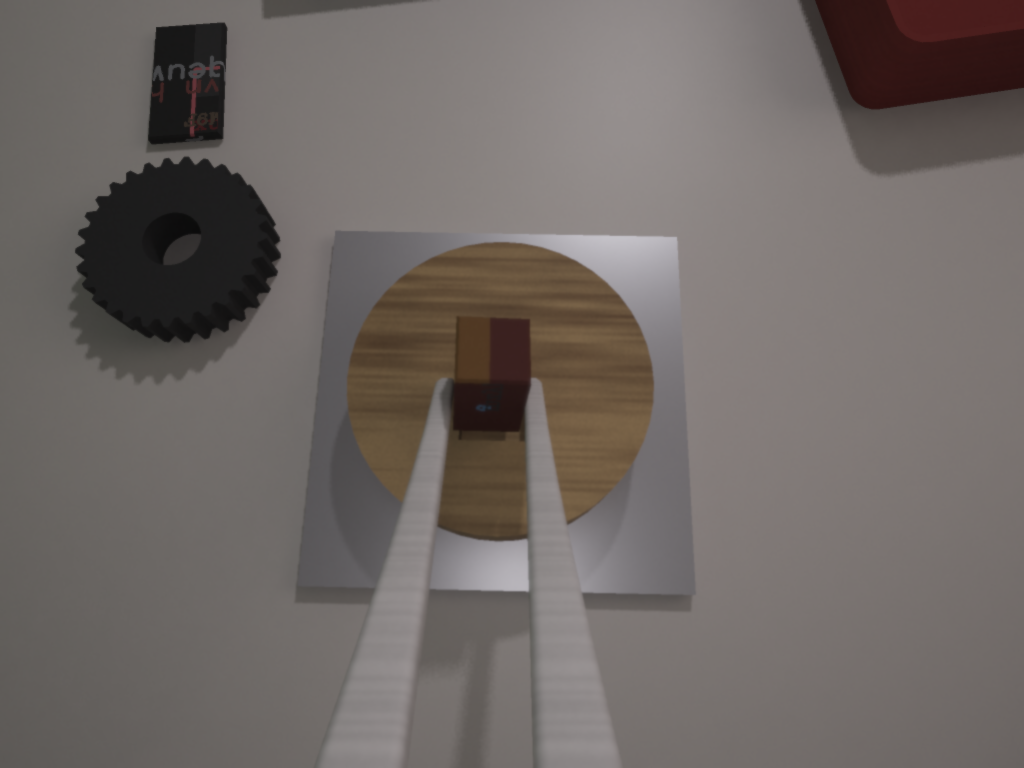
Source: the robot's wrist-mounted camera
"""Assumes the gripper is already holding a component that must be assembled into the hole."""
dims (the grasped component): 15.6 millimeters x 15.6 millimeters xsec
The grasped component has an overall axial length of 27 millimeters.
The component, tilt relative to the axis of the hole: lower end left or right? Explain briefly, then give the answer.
Lower end at (486, 402)
20 mm back along its center line: (491, 364)
If it were straight, that would be at (482, 377)
The difference has a component of 10.1 px right
At about 4.67 px/mm, that's 10.1 / 4.67 = 2.2 mm
Its tail end leans asin(2.2 / 20) = 6° that way, so its lower end points left
Answer: Left

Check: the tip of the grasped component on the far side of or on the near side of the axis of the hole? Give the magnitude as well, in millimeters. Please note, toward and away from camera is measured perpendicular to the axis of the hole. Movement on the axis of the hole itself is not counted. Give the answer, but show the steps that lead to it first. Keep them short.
Lower end at (486, 402), hole at (495, 406)
Gap along the axis ≈ 1.9 mm
Pushed straight in, it lands at (486, 404)
Its miss has a component of 2.9 px to the far side
Scale that way ≈ 3.97 px/mm
Offset = 2.9 / 3.97 = 0.7 mm
Answer: Far side, 0.7 mm

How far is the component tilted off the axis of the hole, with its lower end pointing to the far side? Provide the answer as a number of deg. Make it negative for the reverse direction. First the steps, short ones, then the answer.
If it were straight, the component would be seen about 15° from end-on
It's seen about 24° from end-on
Its tail end leans 24 - 15 = 9° to the far side, so its lower end points to the near side
Answer: -9

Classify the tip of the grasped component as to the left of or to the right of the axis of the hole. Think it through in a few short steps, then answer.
Lower end at (486, 402), hole at (495, 406)
Gap along the axis ≈ 1.9 mm
Pushed straight in, it lands at (486, 404)
Its miss has a component of 8.6 px left
Scale that way ≈ 4.11 px/mm
Offset = 8.6 / 4.11 = 2.1 mm
Answer: Left

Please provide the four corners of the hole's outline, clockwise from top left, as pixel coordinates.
(461, 371), (530, 373), (530, 441), (458, 440)

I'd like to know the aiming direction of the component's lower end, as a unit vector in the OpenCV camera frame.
[-0.09, 0.43, 0.90]
